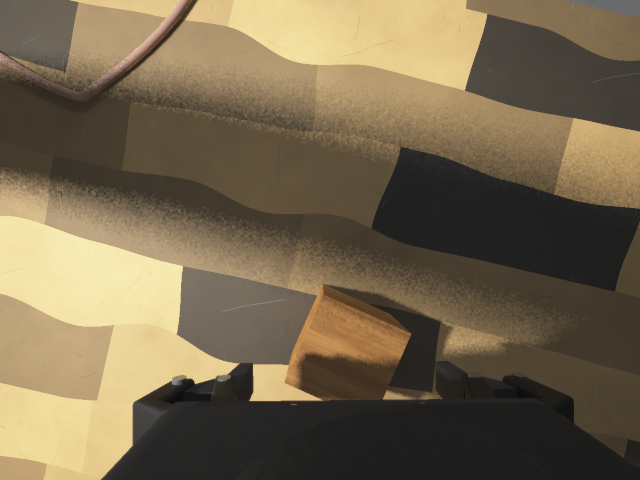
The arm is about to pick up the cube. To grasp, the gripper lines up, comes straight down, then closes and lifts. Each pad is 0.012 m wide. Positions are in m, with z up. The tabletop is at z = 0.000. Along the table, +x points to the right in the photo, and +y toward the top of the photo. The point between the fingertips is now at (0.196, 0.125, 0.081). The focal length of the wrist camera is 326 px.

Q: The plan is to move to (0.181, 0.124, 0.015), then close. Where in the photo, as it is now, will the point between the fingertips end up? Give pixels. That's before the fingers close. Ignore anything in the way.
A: (312, 335)

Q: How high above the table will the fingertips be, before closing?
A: 0.015 m

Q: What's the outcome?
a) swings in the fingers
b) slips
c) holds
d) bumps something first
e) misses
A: d

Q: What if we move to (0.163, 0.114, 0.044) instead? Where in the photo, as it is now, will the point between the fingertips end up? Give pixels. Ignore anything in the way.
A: (275, 369)

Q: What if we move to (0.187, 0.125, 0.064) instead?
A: (323, 361)
